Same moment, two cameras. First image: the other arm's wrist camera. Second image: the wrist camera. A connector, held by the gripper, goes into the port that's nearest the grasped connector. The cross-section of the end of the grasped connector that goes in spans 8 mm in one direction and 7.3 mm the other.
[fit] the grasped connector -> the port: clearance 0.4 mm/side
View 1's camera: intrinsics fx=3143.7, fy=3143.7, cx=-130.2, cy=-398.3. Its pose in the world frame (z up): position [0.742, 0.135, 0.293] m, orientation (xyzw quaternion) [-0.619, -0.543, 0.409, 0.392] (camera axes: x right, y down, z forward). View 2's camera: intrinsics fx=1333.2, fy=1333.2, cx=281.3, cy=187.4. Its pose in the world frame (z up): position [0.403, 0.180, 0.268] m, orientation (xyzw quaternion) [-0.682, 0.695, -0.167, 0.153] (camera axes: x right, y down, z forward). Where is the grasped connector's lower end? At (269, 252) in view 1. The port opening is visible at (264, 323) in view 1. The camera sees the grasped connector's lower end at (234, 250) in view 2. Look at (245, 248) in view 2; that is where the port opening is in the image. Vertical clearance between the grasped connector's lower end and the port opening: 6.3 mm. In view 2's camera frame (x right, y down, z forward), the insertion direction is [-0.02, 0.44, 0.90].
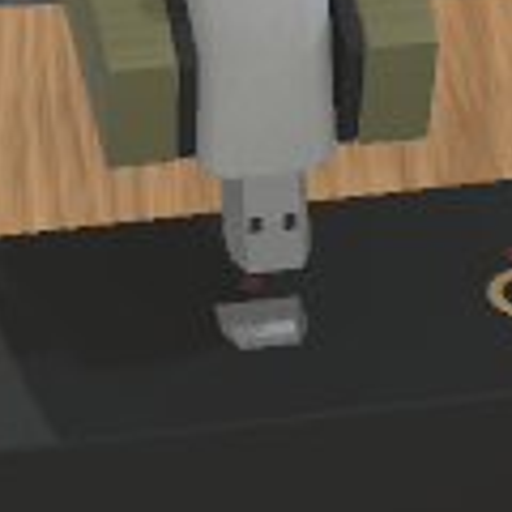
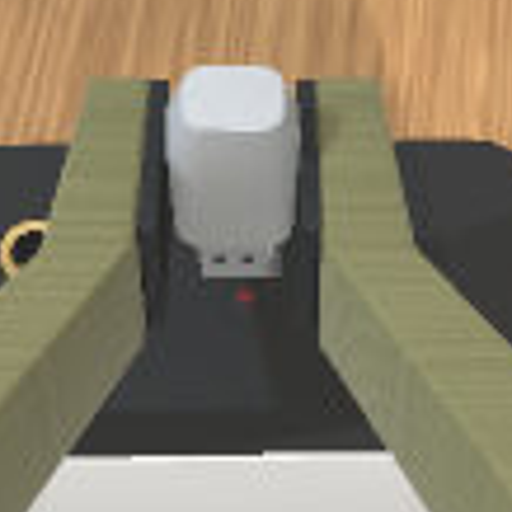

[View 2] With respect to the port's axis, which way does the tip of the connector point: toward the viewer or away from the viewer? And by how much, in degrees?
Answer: 0°

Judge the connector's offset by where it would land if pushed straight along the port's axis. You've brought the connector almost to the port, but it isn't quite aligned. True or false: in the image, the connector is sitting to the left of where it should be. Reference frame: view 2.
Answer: True

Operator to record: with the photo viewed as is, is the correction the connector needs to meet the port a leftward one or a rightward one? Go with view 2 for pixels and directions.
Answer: Rightward

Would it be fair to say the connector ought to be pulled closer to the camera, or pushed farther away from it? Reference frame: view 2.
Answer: pushed

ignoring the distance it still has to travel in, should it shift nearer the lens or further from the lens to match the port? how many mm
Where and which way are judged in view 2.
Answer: further from the lens, 3.0 mm
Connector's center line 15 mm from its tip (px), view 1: (262, 124)
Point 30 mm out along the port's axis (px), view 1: (253, 63)
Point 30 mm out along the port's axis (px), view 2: (242, 140)
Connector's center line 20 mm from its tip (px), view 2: (233, 180)
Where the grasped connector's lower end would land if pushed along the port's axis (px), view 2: (234, 270)
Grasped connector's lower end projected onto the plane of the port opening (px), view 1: (271, 305)

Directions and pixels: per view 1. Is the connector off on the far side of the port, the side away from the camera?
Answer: Yes

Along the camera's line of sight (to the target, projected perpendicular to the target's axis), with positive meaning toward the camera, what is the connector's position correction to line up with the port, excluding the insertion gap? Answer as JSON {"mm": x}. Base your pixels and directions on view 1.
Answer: {"mm": 3.2}
